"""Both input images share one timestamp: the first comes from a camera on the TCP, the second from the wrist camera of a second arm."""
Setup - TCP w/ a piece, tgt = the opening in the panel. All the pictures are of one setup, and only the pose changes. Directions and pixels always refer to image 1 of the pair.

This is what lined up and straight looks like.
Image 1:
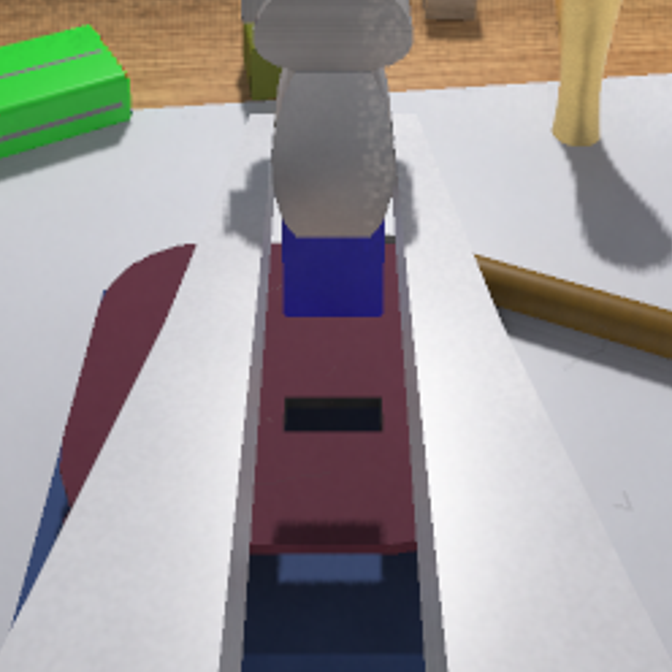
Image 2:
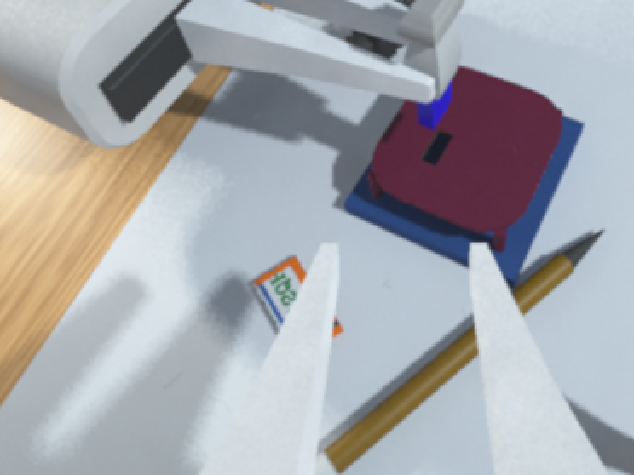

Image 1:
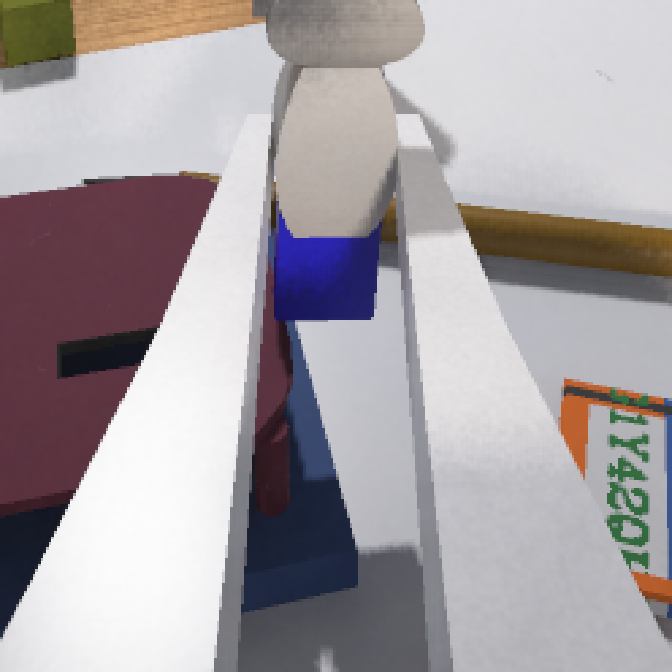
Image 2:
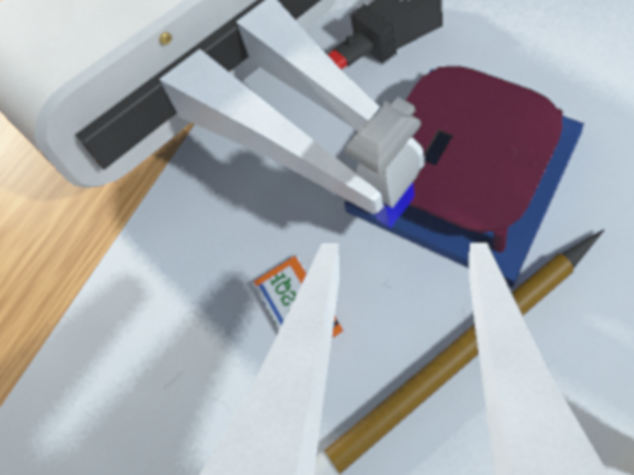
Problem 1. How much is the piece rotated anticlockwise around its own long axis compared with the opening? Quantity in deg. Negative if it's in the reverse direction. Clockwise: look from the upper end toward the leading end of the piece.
-8
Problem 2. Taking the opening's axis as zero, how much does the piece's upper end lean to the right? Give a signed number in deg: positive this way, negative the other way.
3
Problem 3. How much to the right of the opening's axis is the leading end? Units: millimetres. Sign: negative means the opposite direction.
32
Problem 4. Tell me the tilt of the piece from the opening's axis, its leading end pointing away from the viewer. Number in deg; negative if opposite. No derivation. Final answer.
-2

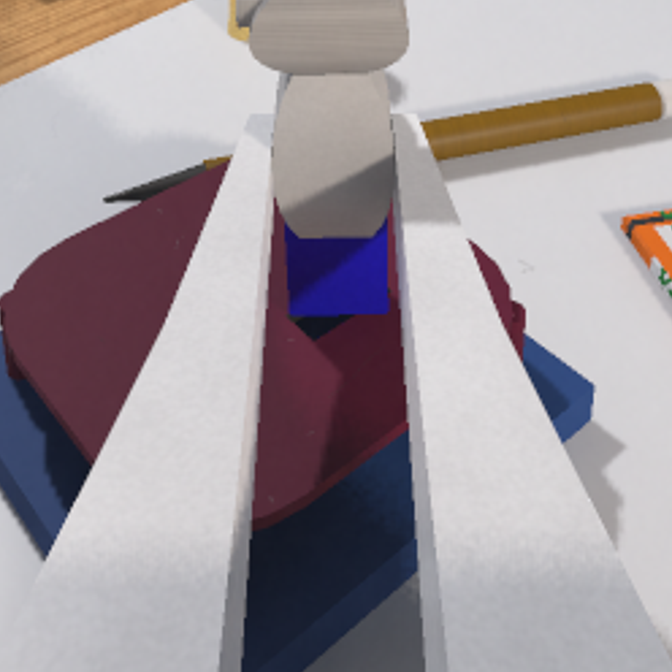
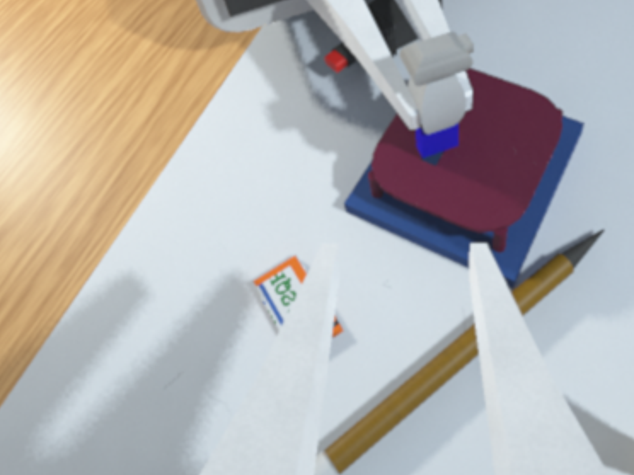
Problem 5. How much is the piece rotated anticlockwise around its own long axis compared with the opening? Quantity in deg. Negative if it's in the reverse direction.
-40
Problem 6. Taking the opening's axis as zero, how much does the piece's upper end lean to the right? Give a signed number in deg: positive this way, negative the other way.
-2
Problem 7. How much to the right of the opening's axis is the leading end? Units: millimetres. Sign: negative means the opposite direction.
0
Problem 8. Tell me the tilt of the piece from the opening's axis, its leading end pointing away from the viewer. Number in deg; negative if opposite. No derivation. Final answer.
1

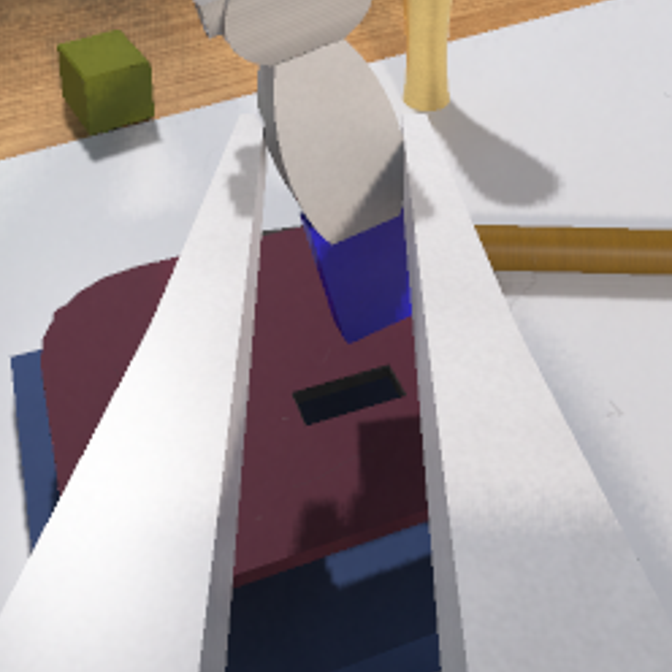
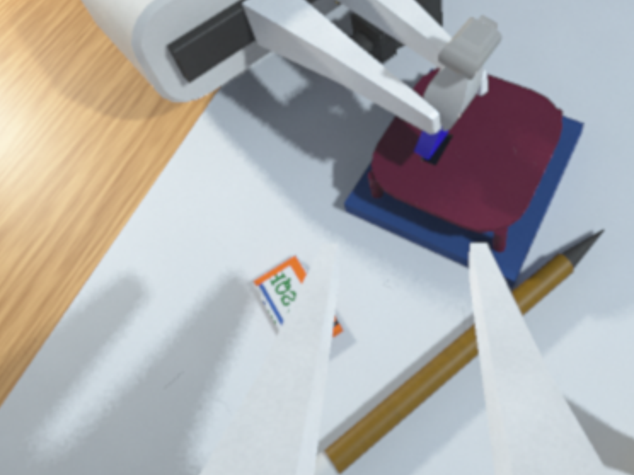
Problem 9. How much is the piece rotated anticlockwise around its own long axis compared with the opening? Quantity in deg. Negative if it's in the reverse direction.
-2
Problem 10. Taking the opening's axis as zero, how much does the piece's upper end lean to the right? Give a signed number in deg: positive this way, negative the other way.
-16
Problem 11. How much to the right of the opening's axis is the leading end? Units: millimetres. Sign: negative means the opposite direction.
6
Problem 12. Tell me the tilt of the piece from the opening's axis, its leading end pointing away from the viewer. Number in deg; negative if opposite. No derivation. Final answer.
-8

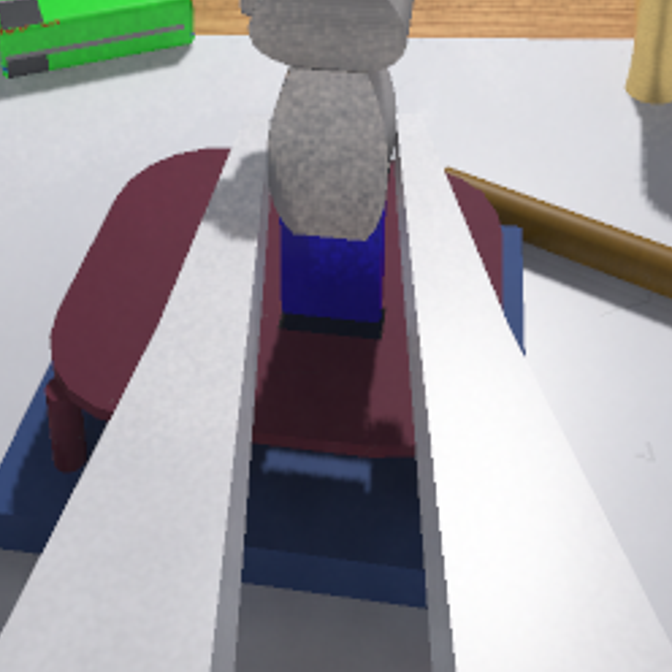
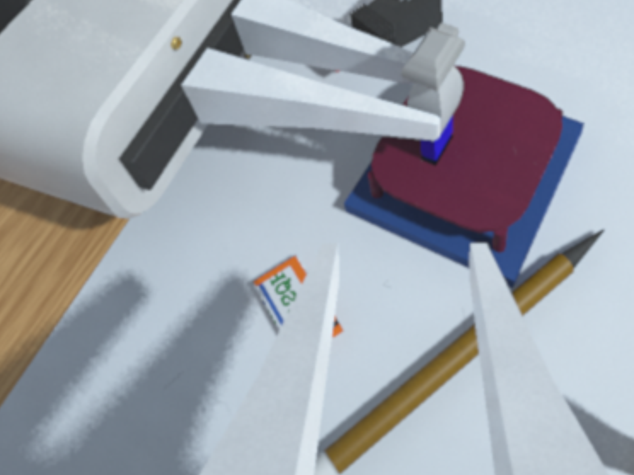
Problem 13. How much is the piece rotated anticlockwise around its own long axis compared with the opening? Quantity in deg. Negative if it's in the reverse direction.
0
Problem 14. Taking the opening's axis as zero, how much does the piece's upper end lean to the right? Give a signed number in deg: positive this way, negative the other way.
0
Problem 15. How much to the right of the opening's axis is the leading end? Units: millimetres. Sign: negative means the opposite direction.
0
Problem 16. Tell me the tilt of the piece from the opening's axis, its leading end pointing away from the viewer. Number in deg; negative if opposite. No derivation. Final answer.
0
